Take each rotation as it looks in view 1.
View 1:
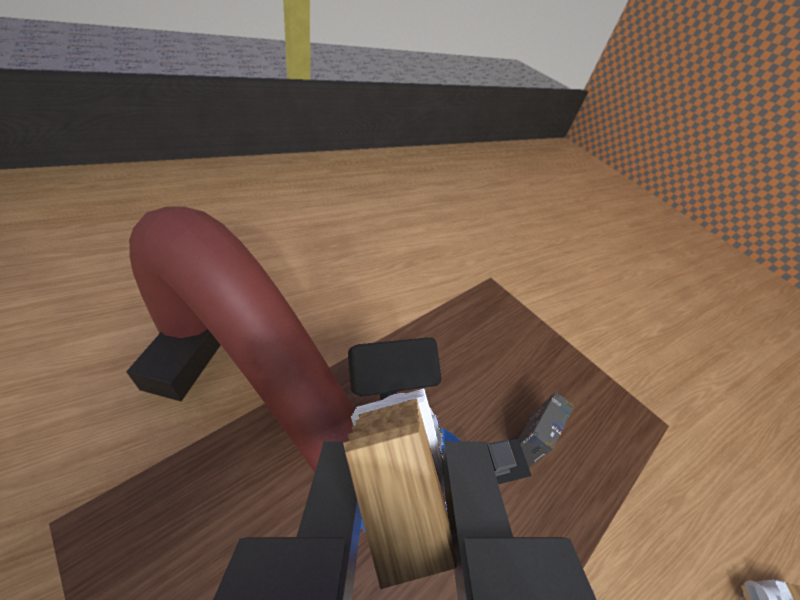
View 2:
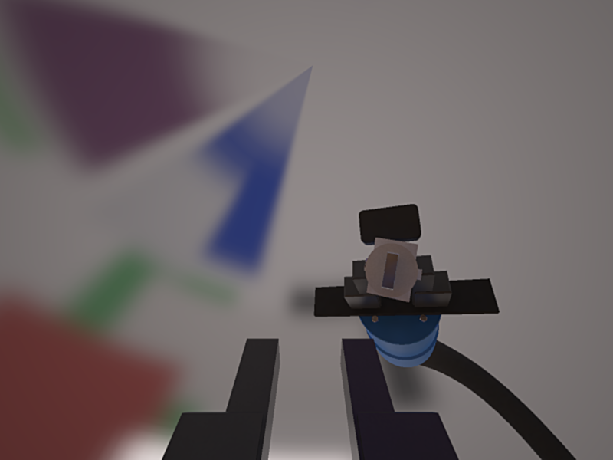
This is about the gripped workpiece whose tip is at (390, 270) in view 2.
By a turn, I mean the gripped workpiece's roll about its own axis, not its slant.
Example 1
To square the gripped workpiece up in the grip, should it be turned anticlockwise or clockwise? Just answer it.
Clockwise
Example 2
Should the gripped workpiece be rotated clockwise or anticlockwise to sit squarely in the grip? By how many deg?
15° clockwise
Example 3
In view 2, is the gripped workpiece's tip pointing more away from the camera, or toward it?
Toward
